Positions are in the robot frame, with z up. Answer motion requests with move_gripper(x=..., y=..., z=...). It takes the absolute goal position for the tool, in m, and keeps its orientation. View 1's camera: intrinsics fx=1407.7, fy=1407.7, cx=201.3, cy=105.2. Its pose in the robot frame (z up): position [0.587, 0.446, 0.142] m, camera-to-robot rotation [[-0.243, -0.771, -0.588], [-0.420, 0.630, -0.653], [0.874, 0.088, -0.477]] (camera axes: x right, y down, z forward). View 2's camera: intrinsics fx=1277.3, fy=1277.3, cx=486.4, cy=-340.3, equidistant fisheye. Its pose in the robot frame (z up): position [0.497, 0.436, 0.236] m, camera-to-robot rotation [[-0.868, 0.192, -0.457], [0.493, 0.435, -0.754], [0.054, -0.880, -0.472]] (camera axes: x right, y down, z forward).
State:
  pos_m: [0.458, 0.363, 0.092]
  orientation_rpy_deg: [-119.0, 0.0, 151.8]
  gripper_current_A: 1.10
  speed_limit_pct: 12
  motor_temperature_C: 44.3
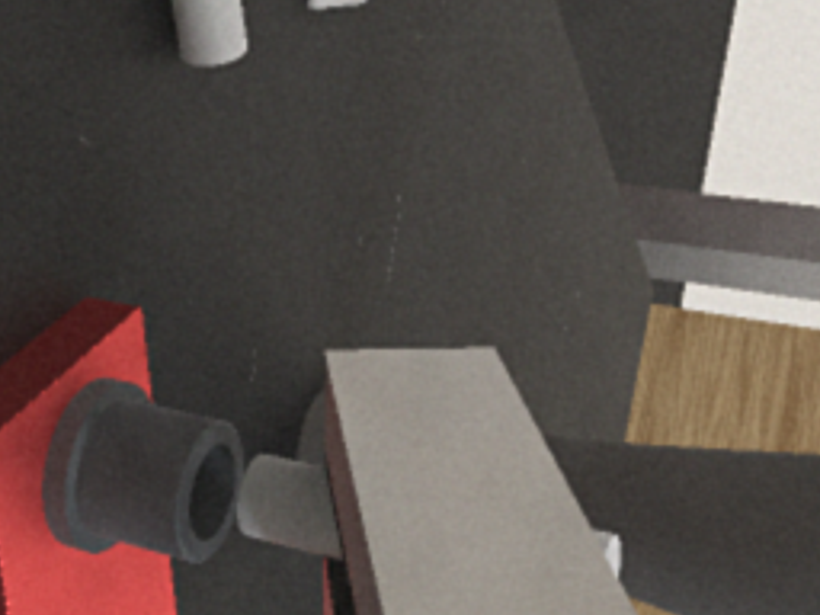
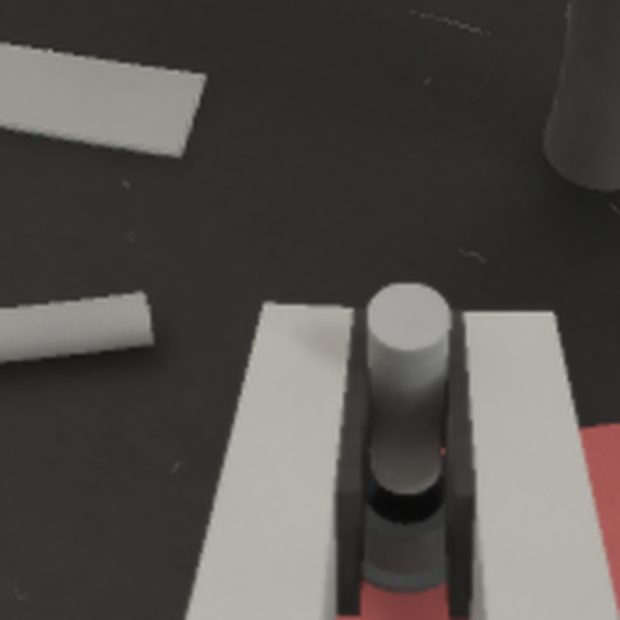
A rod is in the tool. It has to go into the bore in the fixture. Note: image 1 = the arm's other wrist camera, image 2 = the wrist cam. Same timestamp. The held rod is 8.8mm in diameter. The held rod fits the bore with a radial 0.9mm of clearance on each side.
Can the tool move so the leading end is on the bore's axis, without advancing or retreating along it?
move_gripper(x=0.459, y=0.364, z=0.092)
